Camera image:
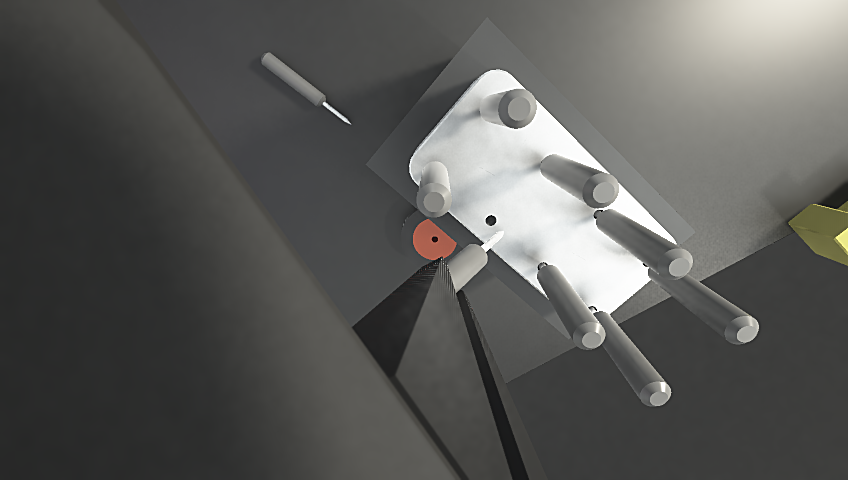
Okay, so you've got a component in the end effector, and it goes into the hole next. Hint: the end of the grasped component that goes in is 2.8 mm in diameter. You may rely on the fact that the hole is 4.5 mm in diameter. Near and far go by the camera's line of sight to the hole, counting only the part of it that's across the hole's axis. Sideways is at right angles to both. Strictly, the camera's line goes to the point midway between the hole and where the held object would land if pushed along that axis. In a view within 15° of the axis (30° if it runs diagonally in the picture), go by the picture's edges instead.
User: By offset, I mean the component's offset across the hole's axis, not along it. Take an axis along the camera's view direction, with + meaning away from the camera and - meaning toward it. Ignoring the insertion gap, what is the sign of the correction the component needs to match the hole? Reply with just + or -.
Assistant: -
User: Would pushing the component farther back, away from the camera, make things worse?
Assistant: Yes
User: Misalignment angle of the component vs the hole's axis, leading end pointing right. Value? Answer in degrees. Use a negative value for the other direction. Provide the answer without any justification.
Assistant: +31
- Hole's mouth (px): x=490, y=220
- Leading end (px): x=503, y=231
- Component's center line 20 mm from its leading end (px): x=481, y=250
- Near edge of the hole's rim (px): x=488, y=215
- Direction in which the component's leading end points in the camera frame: [0.55, -0.37, 0.74]
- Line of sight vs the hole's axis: 18°
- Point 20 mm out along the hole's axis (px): x=498, y=235
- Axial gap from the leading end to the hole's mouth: 2 mm
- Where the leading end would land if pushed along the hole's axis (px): x=502, y=229
